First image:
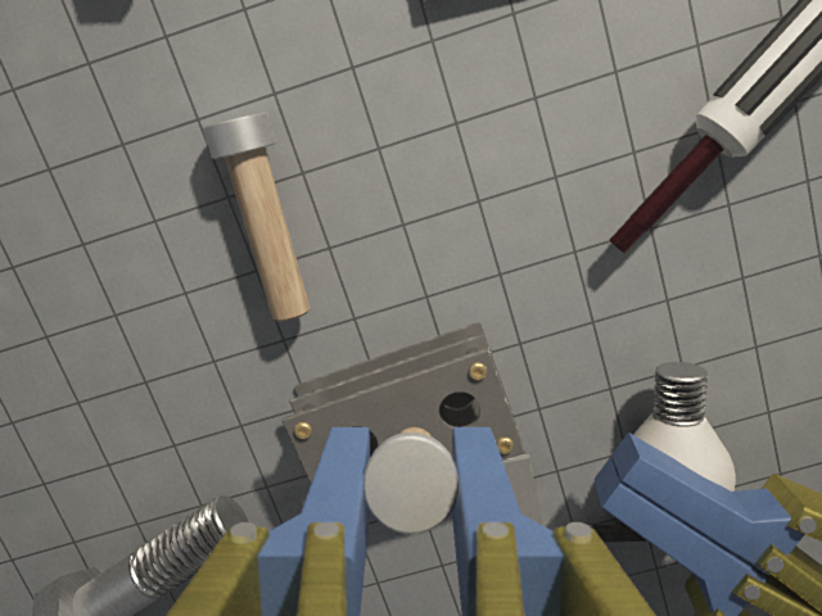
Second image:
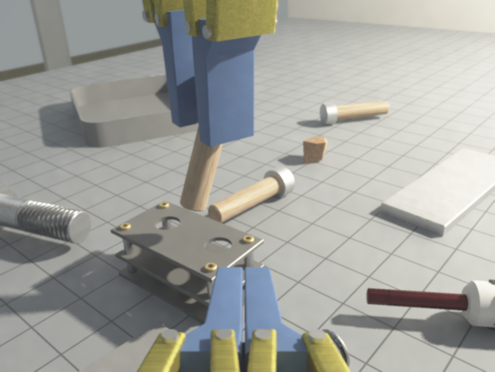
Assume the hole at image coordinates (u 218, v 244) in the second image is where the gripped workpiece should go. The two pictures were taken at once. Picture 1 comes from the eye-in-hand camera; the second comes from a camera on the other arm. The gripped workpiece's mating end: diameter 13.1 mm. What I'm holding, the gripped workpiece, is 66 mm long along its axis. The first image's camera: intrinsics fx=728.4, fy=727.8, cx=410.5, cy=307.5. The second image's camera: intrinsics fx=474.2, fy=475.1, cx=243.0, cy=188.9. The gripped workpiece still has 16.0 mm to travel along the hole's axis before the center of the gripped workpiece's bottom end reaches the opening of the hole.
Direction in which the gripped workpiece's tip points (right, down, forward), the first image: [0.02, 0.07, 1.00]
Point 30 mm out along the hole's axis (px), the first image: x=466, y=455
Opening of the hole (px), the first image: x=459, y=411
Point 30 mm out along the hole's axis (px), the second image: x=214, y=190
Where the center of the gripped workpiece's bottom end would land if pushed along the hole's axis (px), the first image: x=413, y=425
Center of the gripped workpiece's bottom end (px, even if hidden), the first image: x=414, y=448
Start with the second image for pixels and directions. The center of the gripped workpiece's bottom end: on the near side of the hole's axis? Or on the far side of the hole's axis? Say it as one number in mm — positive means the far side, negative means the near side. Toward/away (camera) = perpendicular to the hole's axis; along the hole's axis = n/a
11.2
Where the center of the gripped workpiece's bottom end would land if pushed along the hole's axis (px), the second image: x=194, y=234
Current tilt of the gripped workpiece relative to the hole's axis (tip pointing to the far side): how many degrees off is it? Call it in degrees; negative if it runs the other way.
-10
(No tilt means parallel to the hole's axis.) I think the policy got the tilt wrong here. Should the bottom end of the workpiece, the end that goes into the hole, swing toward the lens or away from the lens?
away
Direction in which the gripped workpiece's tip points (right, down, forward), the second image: [-0.26, 0.93, 0.26]
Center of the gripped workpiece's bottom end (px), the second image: x=192, y=206
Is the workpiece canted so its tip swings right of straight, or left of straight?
Left
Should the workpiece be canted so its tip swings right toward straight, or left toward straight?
Right
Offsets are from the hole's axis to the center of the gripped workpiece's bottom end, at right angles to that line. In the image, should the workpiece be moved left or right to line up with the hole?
Right
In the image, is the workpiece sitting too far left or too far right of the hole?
Left
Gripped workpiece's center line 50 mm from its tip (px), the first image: x=411, y=473
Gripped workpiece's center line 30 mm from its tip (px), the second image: x=207, y=148
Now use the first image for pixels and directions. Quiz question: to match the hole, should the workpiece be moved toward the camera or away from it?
Toward it
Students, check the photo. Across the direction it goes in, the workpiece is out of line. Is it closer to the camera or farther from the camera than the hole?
Farther
